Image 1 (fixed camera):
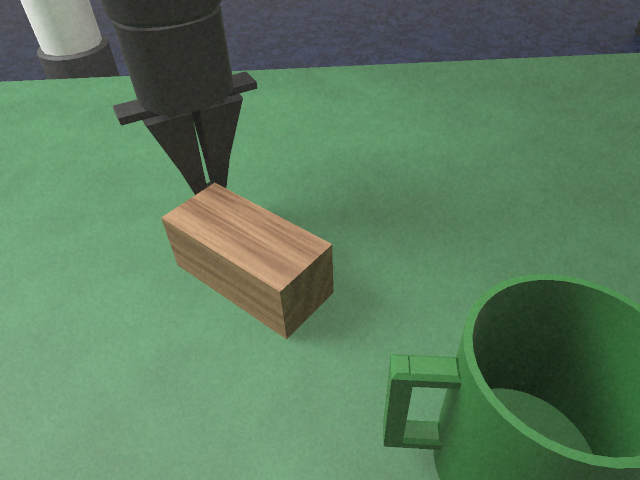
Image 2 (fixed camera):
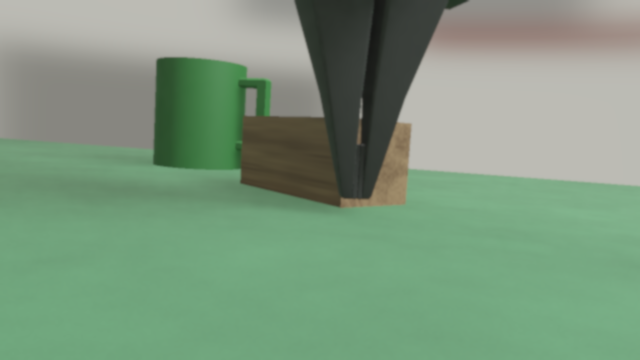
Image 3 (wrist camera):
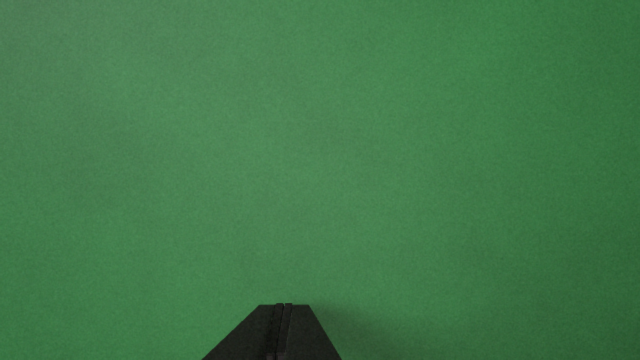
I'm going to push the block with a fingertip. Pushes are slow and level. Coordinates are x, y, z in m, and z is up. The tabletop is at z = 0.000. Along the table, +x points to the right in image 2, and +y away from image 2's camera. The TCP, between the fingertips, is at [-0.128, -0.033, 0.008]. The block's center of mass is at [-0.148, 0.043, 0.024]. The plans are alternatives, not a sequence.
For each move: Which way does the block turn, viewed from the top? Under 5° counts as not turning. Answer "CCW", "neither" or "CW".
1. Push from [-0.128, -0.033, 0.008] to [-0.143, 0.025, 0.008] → neither
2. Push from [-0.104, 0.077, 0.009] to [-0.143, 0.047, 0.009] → neither
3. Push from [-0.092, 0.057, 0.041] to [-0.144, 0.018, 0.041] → CW
